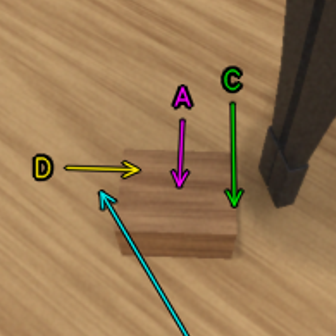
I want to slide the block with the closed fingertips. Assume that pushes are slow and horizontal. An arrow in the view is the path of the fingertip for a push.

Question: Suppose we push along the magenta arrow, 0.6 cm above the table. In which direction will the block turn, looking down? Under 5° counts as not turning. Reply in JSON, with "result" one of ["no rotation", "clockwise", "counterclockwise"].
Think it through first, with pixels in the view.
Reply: The push goes from (182, 120) to (179, 185).
In the view, it goes mostly down.
The center of mass is at (177, 204). Projected to the push's height, it's at (178, 211).
The push's line passes through the center of mass.
Pushing down, through the center of mass, slides it with almost no turn.
Answer: {"result": "no rotation"}
